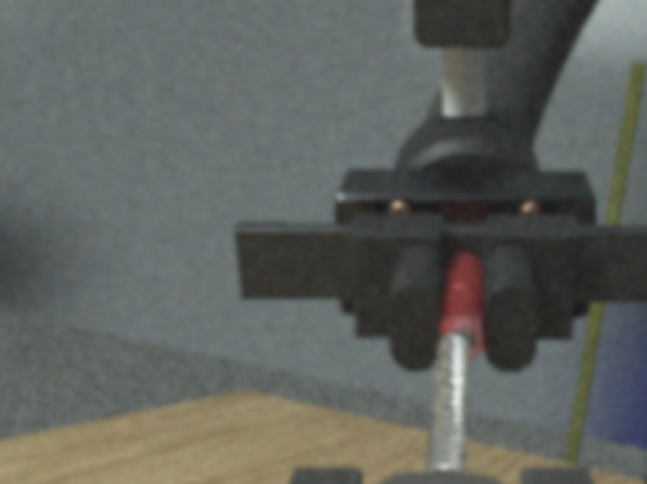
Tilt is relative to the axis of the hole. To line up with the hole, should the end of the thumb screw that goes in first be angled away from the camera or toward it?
away

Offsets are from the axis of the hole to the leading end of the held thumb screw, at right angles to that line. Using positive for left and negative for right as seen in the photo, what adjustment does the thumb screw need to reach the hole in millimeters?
-1 mm

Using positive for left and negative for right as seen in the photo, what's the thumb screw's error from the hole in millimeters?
+1 mm

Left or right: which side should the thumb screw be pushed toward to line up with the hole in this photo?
right

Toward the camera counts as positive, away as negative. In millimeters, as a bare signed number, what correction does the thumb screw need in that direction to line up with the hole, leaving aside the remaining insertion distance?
-30

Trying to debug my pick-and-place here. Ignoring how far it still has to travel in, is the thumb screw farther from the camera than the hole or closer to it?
Closer

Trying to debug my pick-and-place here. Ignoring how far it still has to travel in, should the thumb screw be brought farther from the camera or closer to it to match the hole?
Farther
